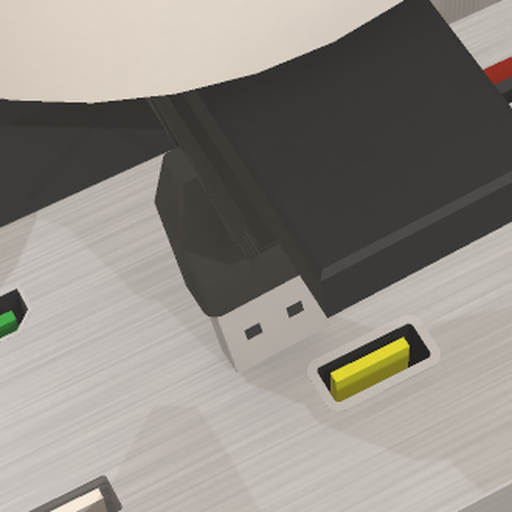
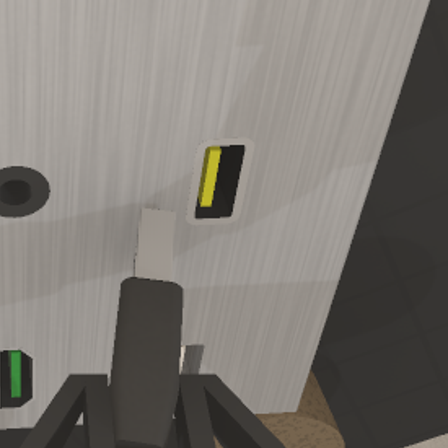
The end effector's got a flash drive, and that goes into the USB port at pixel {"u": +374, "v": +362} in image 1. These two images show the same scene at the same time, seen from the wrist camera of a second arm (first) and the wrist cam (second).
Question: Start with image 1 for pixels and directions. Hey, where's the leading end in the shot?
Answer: (275, 337)

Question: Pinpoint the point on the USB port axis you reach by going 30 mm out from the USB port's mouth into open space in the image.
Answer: (377, 227)

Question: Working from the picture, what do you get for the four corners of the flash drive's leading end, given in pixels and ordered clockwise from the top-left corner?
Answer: (221, 349), (312, 300), (330, 326), (238, 375)

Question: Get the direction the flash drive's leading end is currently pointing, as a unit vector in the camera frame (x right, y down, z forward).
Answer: [0.18, 0.63, 0.76]

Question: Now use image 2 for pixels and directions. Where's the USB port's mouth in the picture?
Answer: (219, 182)

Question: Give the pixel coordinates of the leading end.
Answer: (154, 238)

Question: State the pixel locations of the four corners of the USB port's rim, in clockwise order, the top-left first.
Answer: (205, 146), (246, 144), (231, 217), (193, 219)

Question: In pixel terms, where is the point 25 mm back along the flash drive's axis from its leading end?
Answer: (140, 406)

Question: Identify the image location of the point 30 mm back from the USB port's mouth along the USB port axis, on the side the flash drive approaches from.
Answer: (286, 379)

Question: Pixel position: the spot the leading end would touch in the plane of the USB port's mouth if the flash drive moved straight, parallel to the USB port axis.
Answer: (152, 233)

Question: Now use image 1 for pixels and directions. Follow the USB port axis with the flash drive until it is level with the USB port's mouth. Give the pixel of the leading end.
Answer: (275, 341)

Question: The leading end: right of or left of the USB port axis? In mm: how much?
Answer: left, 11.2 mm

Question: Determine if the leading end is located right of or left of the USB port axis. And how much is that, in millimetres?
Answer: left, 11.2 mm

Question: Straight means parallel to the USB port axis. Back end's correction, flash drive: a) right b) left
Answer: a

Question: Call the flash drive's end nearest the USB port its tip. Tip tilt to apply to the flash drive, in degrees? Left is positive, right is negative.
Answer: +10°

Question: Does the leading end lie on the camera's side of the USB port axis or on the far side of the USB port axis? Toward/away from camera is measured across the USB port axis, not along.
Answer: far side

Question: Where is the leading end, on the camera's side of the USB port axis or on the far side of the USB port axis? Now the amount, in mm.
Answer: far side, 2.9 mm

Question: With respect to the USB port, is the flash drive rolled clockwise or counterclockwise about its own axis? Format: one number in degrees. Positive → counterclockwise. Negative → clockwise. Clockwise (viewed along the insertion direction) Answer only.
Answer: 0

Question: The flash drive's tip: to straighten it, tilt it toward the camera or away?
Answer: Away, by 10°.

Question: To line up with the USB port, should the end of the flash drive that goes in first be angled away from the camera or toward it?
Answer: away

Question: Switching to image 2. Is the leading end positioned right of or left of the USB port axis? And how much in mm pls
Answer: left, 10.0 mm

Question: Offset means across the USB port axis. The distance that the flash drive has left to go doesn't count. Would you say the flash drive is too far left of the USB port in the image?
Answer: Yes
